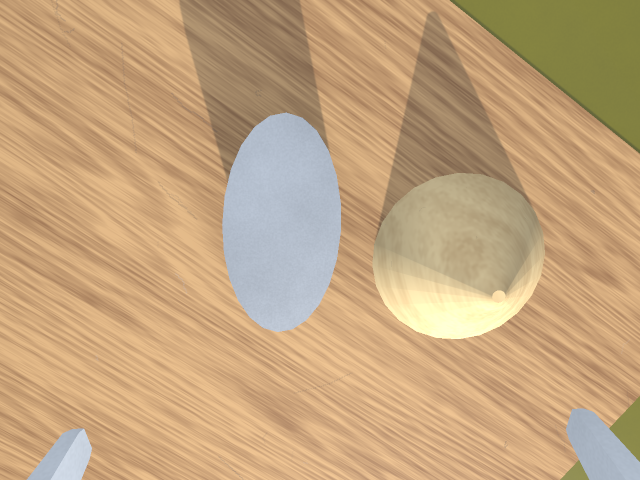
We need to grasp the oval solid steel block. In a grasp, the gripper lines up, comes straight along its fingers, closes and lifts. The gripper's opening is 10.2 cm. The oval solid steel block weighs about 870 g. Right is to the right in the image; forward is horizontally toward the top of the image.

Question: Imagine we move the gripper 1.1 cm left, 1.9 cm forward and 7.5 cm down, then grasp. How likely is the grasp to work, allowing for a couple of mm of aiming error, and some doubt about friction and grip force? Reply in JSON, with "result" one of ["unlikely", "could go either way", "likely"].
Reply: {"result": "could go either way"}
